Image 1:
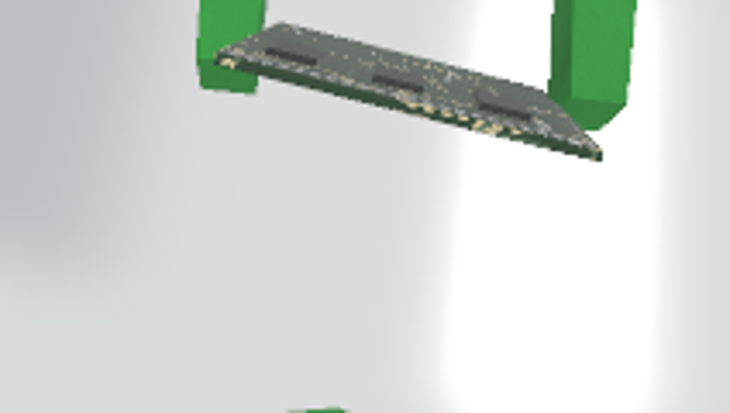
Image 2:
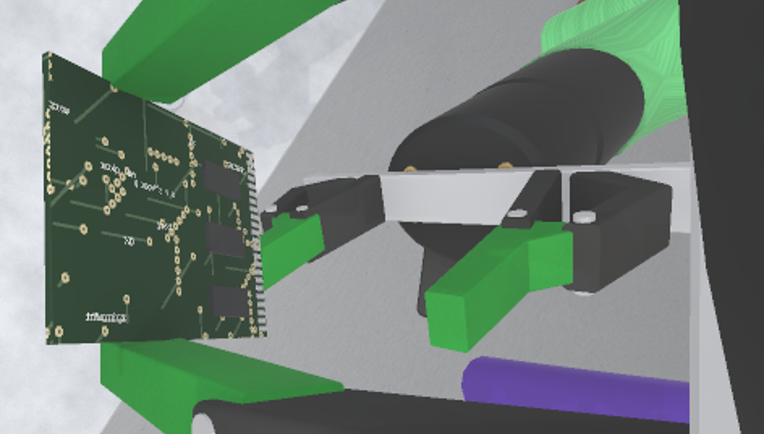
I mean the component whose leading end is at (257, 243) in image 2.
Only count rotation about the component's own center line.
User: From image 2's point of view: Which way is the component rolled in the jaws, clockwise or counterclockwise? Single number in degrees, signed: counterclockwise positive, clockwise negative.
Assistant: 7.7
